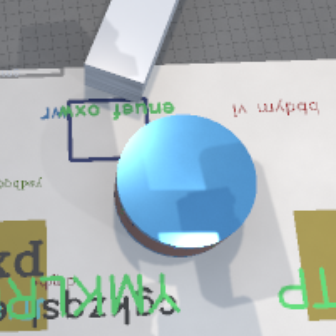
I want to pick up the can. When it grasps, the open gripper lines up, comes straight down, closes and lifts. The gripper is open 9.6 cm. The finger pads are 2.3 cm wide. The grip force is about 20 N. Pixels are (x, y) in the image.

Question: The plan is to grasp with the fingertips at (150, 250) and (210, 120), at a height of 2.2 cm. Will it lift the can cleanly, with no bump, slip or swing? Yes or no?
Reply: Yes
